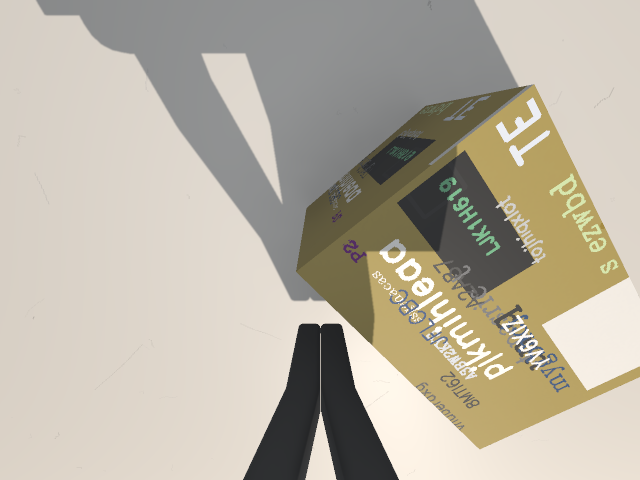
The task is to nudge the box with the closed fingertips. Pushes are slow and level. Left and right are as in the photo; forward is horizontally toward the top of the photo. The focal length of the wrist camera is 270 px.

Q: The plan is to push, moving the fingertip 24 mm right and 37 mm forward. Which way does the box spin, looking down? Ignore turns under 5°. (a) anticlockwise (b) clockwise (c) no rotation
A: b
